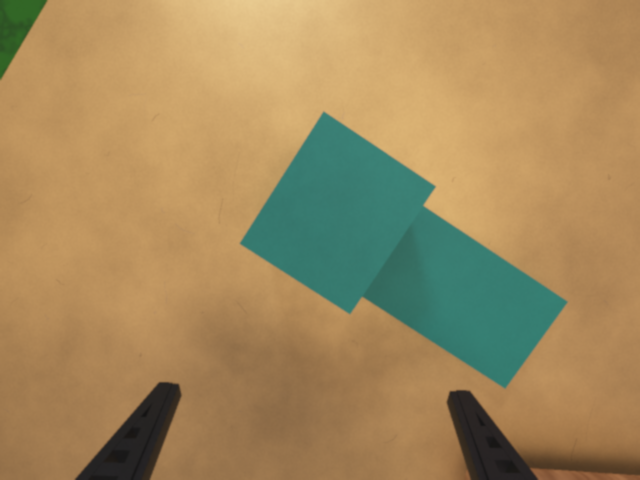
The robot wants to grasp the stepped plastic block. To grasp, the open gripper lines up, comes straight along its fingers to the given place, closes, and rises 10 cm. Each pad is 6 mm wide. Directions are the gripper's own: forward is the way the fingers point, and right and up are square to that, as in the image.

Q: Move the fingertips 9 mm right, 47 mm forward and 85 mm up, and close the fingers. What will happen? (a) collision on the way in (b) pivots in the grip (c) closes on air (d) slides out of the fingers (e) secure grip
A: c

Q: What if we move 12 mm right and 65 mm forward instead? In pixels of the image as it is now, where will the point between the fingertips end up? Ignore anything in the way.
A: (344, 270)

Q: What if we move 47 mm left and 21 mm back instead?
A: (128, 456)

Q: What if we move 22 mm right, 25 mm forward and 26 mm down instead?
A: (369, 384)

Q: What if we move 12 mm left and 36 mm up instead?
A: (269, 298)

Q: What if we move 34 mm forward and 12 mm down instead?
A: (315, 341)

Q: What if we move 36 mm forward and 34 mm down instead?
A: (314, 373)

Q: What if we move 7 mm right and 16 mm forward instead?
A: (334, 353)
